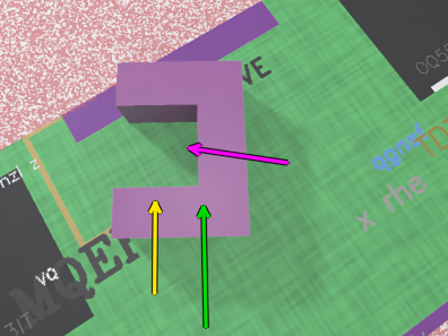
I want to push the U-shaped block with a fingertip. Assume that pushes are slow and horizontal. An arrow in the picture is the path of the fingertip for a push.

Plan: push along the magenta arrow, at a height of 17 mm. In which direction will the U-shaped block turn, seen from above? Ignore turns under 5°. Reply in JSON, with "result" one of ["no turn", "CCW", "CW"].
{"result": "no turn"}
